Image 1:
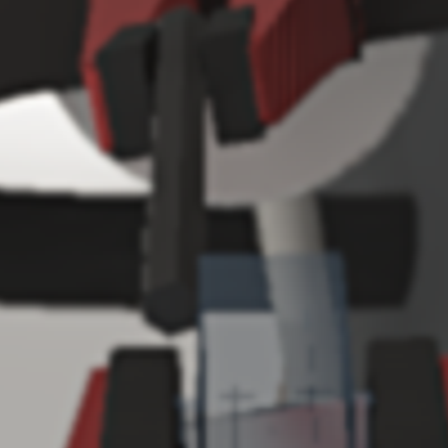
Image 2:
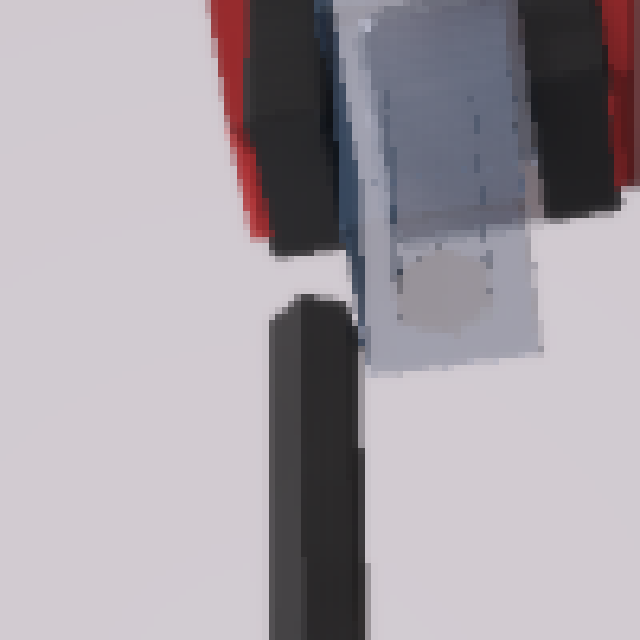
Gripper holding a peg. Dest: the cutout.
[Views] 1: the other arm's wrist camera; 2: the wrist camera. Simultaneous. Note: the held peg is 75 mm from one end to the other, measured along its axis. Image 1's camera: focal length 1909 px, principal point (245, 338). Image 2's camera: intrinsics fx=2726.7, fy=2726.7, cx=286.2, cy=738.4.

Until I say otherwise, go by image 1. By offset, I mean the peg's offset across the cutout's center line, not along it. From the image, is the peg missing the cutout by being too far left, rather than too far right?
Yes
